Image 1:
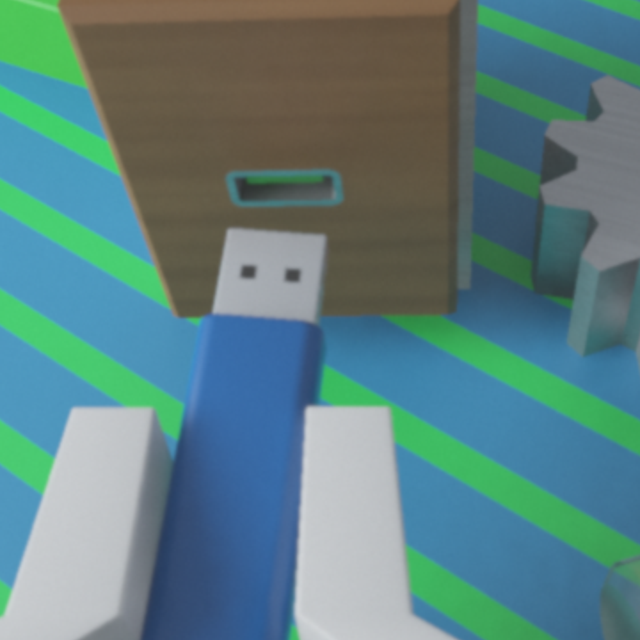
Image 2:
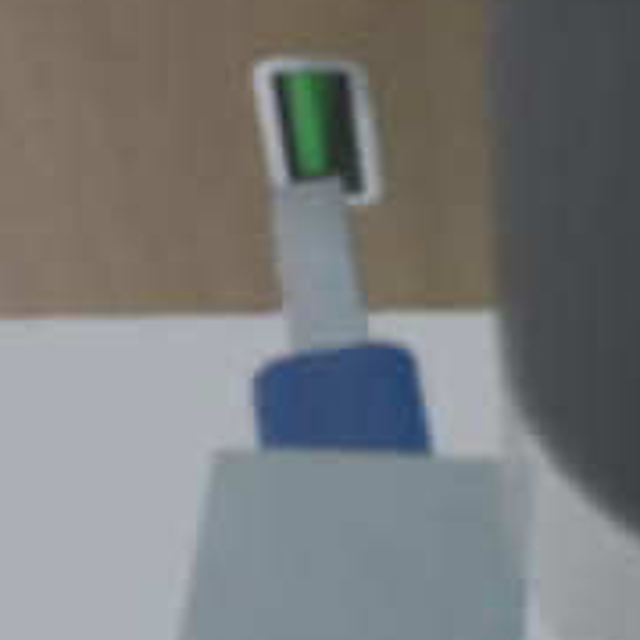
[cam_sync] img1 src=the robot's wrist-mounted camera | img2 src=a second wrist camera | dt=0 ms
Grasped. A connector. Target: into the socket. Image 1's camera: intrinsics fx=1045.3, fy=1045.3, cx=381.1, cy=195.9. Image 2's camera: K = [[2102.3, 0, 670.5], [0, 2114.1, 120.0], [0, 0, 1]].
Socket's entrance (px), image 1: (285, 188)
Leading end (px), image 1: (279, 238)
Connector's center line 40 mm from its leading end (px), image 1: (225, 582)
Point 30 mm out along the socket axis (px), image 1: (263, 399)
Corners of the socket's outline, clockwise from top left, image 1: (233, 176), (332, 174), (335, 199), (239, 201)
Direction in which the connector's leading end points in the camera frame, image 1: [0.09, -0.88, 0.47]
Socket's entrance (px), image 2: (318, 134)
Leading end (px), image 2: (310, 234)
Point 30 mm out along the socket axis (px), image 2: (281, 553)
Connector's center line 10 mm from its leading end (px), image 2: (332, 375)
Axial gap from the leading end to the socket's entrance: 8 mm
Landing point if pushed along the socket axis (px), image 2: (319, 135)
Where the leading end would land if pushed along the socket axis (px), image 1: (284, 188)

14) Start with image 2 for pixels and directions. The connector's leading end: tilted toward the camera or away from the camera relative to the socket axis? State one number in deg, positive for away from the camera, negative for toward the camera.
-3.3

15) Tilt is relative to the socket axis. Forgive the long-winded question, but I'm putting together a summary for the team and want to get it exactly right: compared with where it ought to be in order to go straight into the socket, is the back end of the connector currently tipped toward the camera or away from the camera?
Away

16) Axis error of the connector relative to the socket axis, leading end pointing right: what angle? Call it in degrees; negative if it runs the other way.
-11.4

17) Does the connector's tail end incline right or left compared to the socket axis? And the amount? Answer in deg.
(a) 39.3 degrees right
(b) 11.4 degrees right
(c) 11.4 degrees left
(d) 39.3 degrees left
b

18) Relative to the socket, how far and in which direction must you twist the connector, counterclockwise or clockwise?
Twist it 2.2° counterclockwise.

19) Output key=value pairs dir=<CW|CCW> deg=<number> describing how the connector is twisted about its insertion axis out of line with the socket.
dir=CW deg=2.2
